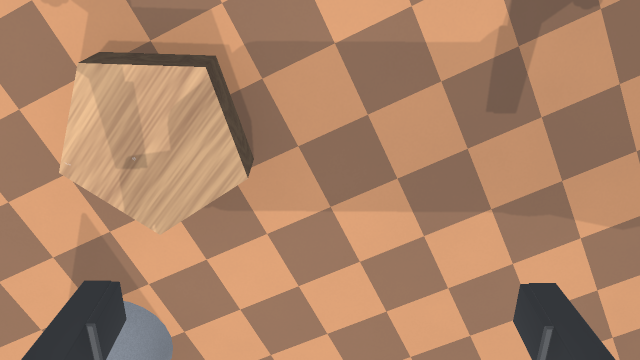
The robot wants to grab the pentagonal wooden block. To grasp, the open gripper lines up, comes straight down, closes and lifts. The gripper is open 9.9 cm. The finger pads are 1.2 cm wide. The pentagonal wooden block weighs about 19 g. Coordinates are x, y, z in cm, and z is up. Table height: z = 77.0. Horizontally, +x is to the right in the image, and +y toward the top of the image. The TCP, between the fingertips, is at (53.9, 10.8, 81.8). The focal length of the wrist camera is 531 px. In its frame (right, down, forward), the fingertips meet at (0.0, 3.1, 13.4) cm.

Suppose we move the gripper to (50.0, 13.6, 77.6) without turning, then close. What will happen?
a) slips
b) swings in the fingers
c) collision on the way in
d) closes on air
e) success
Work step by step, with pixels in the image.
Open fingertips: (26, 138) and (353, 139)
Their height above the table: 0.6 cm
Way in: clear.
The fingers overlap it by 0.9 cm from their tips.
Width at the pads: 5.3 cm
Once gripped, the pads press on it about 20° from head-on.
Weight: about 19 g
Center of mass: (158, 137), 0.1 cm horizontally from the middle of where it's gripped
The pads can hold that.
Answer: e
